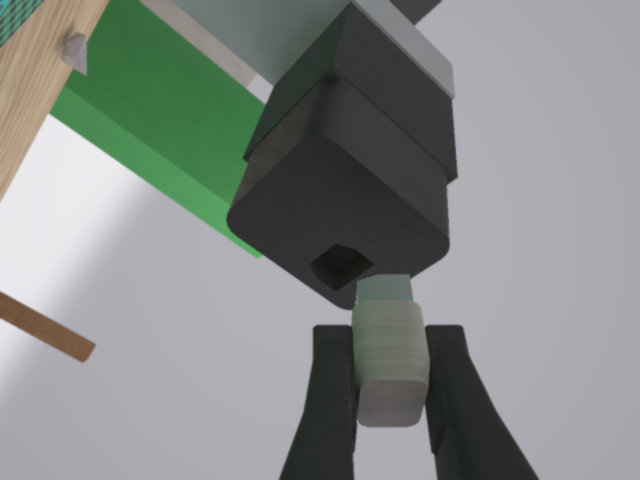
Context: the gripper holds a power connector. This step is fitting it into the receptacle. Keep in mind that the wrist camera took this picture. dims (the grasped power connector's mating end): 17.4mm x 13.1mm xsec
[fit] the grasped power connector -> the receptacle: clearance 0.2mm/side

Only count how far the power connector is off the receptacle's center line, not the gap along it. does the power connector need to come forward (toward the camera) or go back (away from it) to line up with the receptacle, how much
back, 10.8 mm
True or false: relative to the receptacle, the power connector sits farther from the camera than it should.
False
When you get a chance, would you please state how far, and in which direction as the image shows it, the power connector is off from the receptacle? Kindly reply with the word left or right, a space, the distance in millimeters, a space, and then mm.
right 12.6 mm
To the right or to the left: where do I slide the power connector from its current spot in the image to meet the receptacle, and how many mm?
To the left, 12.6 mm
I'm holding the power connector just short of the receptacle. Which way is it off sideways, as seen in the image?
Right.
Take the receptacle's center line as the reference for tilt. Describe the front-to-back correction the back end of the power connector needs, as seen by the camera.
Leaning toward the camera
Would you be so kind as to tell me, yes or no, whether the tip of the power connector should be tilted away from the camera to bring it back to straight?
Yes
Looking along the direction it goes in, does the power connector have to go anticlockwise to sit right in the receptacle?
No
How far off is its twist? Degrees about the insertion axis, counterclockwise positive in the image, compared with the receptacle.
+41
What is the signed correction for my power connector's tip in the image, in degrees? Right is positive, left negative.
8°
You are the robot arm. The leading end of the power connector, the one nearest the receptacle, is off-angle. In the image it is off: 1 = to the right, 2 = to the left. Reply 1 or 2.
2
